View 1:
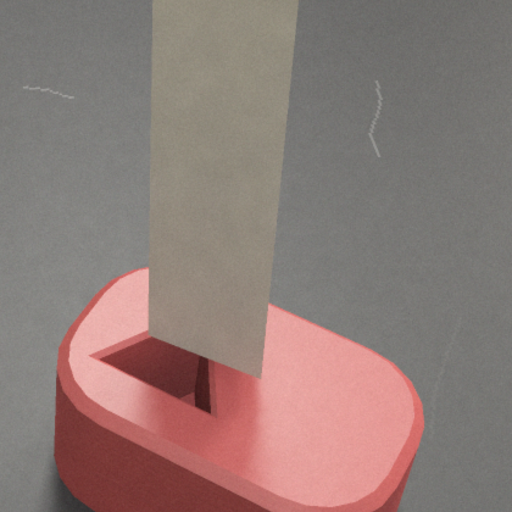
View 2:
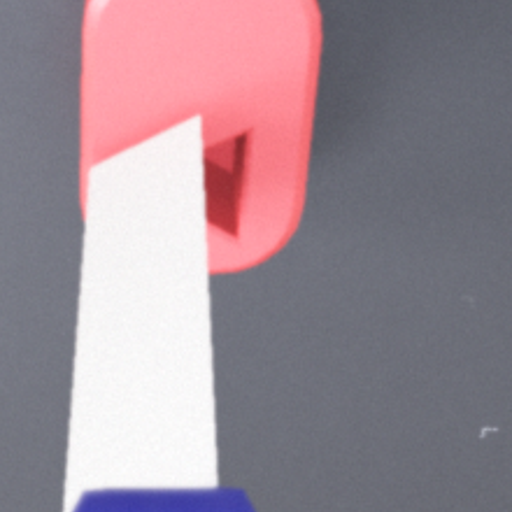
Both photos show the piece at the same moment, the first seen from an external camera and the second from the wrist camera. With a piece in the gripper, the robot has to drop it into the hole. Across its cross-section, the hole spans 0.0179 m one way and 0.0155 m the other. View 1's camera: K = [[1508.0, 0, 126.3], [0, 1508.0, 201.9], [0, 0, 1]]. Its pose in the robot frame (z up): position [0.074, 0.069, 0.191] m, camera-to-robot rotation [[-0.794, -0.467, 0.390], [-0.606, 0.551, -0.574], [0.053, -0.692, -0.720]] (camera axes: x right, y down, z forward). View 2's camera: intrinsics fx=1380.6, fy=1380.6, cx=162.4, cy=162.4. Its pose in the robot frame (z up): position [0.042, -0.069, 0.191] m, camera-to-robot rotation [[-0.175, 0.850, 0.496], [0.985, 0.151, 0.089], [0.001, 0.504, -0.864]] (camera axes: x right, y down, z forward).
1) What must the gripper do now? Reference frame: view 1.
Tilt the piece's tail end 3° right, pivoting on its tip. Twist it 2° clockwise, as seen from its tail end. Move the piece 6.0 mm left and 4.5 mm toward the camera. Then push it straight in.

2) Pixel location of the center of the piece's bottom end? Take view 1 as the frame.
(218, 332)

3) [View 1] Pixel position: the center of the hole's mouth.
(172, 358)

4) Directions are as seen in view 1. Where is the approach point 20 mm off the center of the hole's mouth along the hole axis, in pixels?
(183, 263)

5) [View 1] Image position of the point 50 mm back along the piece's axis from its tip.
(236, 57)

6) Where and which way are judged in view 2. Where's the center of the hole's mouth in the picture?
(206, 188)

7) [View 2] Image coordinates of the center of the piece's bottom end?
(162, 168)

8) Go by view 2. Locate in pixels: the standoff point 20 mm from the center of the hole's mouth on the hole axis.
(210, 268)

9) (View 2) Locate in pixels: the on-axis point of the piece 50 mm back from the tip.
(163, 423)

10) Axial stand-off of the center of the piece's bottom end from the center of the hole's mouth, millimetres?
1.6 mm

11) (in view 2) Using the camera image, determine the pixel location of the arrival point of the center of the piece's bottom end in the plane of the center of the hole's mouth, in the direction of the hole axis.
(162, 162)

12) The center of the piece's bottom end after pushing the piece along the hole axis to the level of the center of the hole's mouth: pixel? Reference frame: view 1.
(217, 339)
